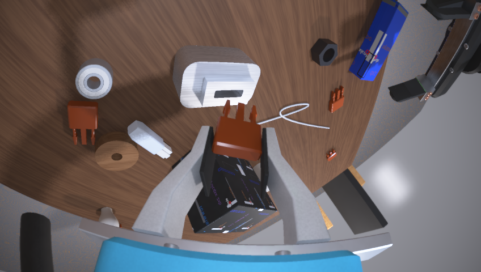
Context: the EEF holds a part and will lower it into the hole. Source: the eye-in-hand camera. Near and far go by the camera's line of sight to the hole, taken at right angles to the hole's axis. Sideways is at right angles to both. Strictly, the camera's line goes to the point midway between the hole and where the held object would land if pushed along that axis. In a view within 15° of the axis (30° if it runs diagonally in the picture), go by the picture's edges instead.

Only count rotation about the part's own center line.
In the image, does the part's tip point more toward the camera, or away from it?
Away

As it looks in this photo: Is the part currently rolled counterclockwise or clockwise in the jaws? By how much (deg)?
13.7° clockwise
